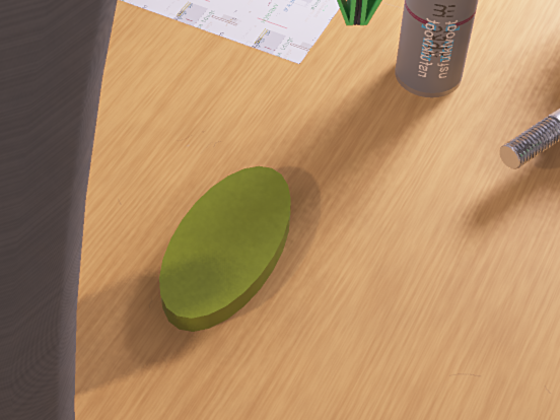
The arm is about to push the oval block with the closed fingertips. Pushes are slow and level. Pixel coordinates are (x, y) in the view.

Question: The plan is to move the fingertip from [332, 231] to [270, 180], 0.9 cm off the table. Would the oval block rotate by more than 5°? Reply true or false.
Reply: true
